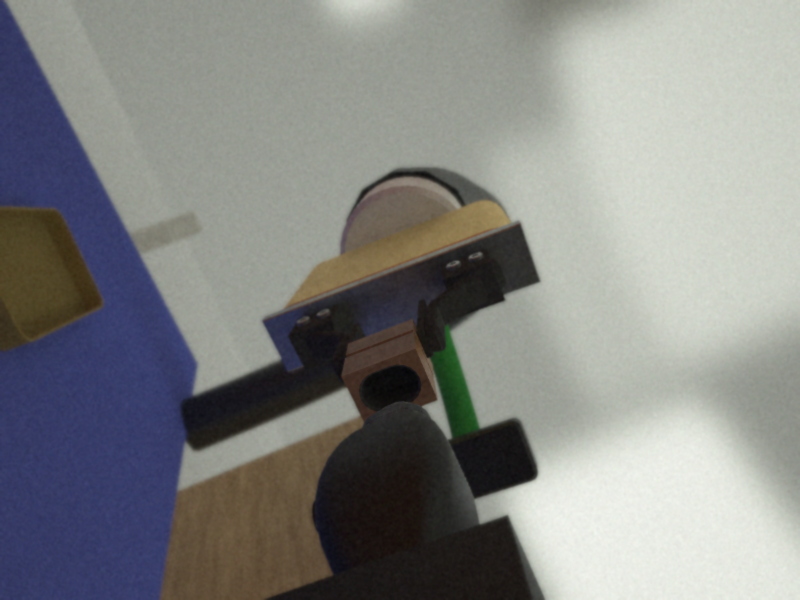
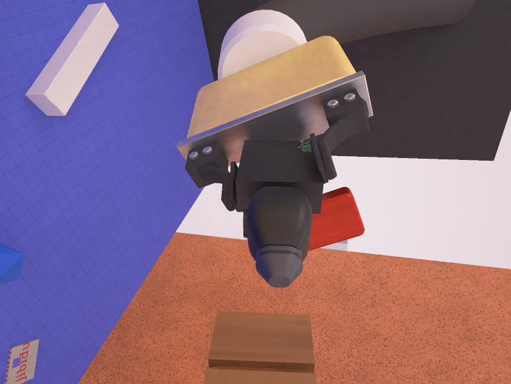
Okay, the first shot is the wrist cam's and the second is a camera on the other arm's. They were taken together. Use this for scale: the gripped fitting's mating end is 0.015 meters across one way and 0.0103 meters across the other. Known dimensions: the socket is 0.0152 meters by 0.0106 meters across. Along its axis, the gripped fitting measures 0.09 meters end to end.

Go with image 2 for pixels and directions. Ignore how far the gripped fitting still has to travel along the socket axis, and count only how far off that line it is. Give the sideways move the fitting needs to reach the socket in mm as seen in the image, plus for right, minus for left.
-3.9 mm
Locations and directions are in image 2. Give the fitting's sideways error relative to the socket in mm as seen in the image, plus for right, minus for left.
+3.9 mm
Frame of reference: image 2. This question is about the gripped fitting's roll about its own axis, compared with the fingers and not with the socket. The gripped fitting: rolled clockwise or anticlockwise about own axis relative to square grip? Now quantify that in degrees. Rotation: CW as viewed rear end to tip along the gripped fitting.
anticlockwise, 22°
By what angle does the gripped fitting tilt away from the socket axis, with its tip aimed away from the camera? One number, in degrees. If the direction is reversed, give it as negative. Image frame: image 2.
1
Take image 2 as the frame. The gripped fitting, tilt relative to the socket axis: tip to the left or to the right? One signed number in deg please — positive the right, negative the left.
0
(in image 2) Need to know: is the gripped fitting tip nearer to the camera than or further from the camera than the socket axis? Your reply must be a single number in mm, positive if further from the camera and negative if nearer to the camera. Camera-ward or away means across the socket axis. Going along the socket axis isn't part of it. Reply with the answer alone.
5.2
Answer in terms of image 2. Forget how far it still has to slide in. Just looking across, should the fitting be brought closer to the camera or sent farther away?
closer
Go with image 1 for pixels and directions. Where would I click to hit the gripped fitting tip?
[396, 412]
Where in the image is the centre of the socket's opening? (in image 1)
[390, 388]
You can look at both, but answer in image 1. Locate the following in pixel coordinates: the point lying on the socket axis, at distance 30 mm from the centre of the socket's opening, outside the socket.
[388, 456]
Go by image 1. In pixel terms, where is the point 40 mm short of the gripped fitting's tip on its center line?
[399, 558]
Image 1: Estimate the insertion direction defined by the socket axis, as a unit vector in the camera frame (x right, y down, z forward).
[-0.01, -0.31, 0.95]
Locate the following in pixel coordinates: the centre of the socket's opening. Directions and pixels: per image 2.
[263, 336]
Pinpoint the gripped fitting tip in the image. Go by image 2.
[279, 282]
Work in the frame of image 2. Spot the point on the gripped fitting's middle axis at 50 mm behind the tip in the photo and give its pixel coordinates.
[278, 194]
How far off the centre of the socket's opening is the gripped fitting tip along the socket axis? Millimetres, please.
23.1 mm
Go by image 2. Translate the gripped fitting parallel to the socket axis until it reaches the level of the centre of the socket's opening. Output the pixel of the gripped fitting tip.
[279, 351]
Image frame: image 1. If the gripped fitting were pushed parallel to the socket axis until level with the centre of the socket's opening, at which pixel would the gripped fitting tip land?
[396, 366]
